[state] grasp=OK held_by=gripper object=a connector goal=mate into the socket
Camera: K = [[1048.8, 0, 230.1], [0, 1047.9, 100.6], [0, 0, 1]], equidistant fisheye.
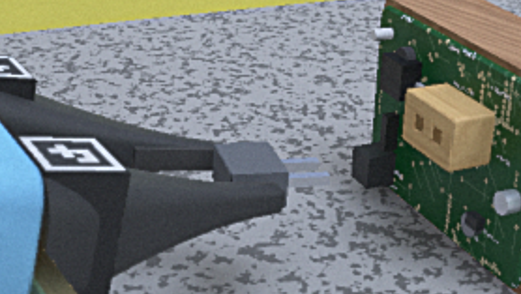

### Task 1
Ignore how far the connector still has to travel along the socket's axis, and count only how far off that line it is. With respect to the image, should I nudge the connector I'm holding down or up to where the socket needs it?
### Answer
up

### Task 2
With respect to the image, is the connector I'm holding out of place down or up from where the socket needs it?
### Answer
down

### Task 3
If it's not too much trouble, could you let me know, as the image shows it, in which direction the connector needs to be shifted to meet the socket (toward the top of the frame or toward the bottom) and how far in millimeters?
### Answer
Toward the top of the frame, 5.4 mm

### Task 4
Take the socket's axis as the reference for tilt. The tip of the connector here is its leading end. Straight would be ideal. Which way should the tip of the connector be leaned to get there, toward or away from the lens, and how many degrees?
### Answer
Away from the lens, 7°

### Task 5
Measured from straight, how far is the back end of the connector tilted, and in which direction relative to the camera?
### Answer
7°, away from the camera

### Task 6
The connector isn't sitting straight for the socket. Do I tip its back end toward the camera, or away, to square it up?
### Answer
Toward

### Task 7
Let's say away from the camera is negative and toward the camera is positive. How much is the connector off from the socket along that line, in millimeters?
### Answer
-2.1 mm

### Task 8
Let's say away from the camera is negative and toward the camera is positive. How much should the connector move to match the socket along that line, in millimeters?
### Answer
+2.1 mm

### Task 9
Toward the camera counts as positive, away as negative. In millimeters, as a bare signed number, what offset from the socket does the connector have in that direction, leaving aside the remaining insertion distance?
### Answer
-2.1

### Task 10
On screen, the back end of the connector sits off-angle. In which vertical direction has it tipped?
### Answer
Up
